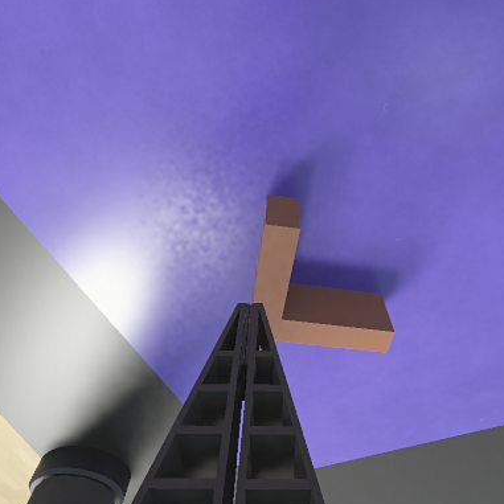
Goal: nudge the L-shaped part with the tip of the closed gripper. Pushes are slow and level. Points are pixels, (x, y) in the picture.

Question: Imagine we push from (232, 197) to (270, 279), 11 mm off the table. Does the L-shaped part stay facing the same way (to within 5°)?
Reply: Yes.
